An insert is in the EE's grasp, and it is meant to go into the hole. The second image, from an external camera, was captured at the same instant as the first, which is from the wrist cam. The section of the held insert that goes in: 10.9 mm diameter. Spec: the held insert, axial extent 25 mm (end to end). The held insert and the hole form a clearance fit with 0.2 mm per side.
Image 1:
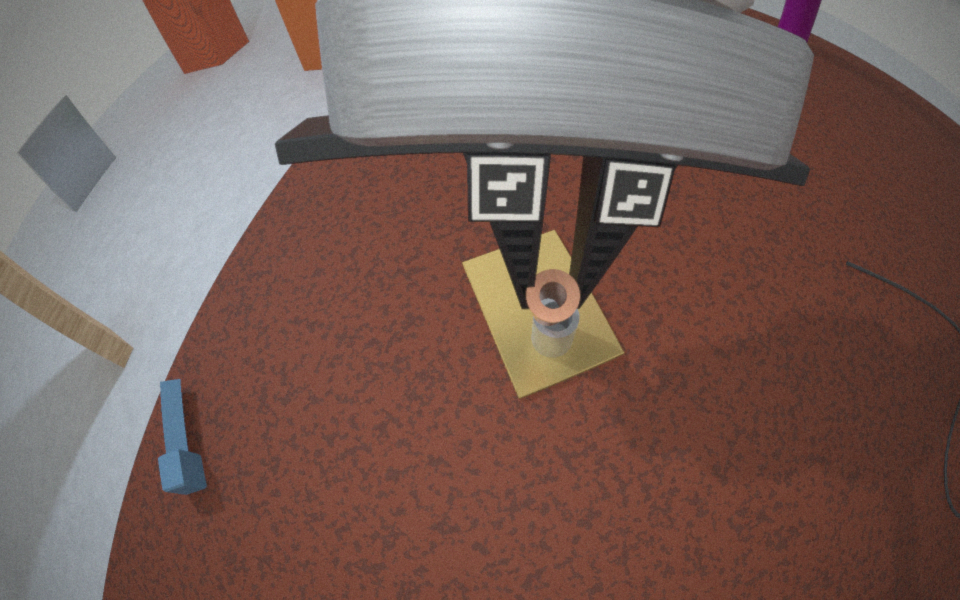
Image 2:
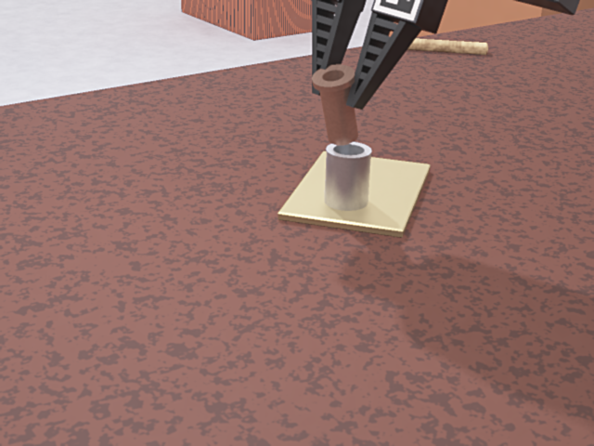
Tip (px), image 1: (548, 309)
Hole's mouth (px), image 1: (556, 316)
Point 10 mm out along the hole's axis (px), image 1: (558, 302)
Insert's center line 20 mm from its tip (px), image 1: (552, 298)
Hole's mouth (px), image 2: (348, 149)
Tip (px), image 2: (343, 136)
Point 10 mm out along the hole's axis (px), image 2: (350, 122)
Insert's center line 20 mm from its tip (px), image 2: (335, 87)
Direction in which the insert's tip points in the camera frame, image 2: [0.17, 0.77, 0.61]
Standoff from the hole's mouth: 3.9 mm
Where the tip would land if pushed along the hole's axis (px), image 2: (342, 147)
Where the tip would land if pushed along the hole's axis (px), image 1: (547, 314)
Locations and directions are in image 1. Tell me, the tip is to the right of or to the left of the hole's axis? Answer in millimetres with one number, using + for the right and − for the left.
-3.1
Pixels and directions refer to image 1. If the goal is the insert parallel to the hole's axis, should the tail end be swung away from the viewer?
Yes
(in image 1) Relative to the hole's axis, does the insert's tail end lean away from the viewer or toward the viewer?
Toward
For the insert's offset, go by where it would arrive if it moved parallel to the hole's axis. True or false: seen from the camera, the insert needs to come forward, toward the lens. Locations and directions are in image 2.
True
